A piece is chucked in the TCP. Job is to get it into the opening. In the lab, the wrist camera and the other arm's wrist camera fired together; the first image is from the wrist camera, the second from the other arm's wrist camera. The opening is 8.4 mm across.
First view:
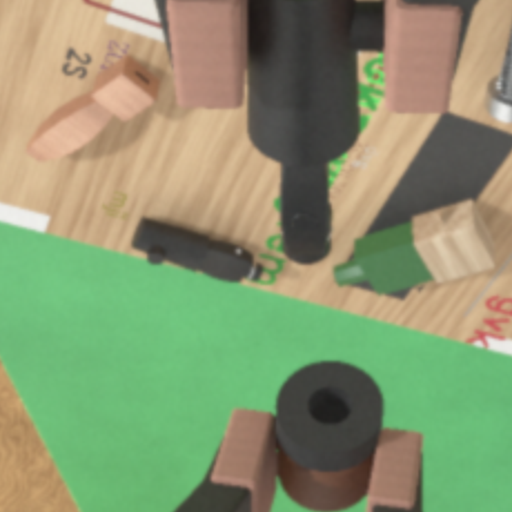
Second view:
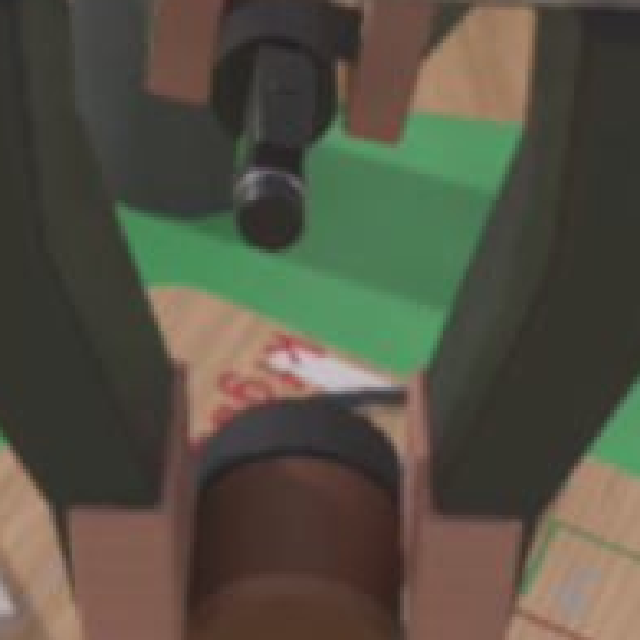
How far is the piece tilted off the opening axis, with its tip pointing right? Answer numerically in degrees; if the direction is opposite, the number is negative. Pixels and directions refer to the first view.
1

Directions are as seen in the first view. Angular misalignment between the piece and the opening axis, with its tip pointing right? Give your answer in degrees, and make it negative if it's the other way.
1

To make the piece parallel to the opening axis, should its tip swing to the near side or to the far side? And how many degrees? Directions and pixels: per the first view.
far side, 1°

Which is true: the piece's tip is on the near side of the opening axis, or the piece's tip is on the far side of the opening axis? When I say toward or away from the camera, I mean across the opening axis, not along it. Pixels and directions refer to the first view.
far side

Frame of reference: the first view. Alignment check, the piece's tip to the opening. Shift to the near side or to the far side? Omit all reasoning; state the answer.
near side

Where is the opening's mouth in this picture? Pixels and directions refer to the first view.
(330, 405)

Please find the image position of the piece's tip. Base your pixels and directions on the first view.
(306, 246)

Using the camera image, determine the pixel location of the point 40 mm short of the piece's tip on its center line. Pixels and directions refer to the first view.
(302, 55)

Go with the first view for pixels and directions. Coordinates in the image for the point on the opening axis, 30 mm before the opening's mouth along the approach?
(333, 308)

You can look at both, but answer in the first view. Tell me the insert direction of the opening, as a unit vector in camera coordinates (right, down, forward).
[-0.09, 0.68, 0.73]

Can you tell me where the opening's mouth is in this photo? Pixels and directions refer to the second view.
(301, 474)

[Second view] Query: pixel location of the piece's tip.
(270, 224)

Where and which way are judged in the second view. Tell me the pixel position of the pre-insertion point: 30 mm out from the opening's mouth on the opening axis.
(310, 285)

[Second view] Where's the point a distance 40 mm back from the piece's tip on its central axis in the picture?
(277, 39)

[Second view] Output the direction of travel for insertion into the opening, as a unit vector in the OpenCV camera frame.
[0.02, 0.80, -0.60]

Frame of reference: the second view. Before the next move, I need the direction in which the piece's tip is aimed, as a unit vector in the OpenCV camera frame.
[0.04, 0.79, -0.61]

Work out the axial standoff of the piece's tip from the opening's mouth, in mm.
43 mm

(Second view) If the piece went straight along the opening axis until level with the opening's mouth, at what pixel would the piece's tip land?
(251, 485)

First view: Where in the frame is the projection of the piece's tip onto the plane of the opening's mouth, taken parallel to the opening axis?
(305, 393)
